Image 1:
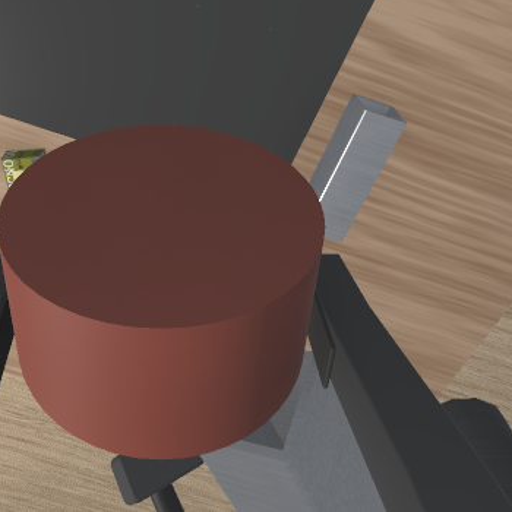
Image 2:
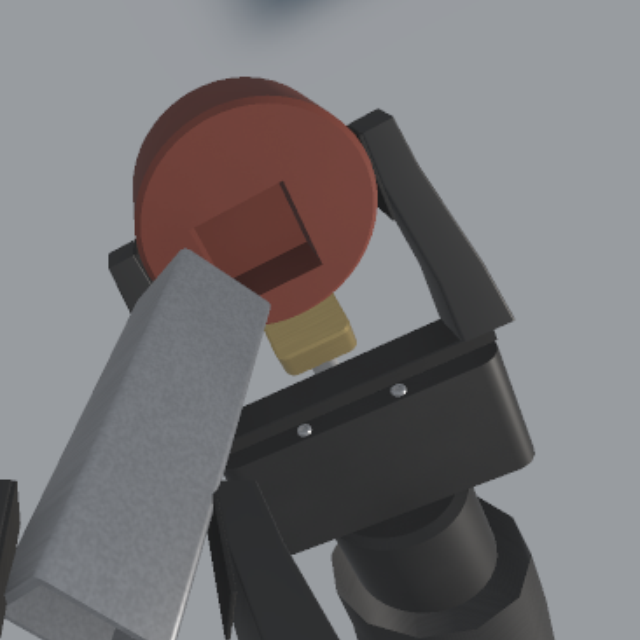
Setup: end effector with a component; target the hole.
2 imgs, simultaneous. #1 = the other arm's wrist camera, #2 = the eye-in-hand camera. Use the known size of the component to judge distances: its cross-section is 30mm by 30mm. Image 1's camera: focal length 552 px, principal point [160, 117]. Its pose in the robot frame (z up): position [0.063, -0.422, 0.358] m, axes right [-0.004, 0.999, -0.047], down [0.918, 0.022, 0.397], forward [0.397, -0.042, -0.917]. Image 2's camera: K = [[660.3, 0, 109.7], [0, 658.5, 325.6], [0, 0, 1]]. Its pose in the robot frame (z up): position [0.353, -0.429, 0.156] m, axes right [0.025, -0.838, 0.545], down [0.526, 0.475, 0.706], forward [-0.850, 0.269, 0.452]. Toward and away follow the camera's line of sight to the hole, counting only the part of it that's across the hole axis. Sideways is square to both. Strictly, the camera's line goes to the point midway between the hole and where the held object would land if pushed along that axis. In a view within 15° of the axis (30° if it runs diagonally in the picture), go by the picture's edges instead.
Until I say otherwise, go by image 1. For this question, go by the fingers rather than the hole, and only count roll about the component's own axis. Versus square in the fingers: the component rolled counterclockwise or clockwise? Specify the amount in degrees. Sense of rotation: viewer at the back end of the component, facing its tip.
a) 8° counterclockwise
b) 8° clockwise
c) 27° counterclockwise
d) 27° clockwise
d

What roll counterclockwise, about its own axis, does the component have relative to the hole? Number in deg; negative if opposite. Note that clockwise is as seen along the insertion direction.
+29

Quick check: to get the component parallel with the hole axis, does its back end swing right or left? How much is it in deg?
26° left

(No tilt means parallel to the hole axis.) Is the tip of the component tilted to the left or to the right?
The tip is tilted to the left.

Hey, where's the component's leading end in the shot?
[253, 393]

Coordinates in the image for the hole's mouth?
[173, 346]

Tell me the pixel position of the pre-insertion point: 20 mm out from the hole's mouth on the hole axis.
[172, 398]

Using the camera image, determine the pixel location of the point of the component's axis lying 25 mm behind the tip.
[286, 453]

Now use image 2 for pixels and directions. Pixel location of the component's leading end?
[200, 305]

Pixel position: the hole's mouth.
[256, 247]

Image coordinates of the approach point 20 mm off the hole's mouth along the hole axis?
[269, 274]

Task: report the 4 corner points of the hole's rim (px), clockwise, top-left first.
[189, 230], [283, 180], [322, 264], [232, 308]

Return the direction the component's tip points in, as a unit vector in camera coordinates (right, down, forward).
[0.34, -0.67, 0.65]

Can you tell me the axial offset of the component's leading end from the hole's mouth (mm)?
17.5

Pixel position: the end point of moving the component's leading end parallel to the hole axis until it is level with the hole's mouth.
[194, 280]

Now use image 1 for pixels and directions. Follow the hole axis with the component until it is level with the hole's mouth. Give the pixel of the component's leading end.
[259, 347]

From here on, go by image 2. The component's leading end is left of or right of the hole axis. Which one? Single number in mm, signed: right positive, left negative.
-21.1

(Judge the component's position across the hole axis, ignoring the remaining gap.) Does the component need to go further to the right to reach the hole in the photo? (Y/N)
Y

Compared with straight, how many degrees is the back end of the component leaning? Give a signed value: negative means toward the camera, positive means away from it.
+9°
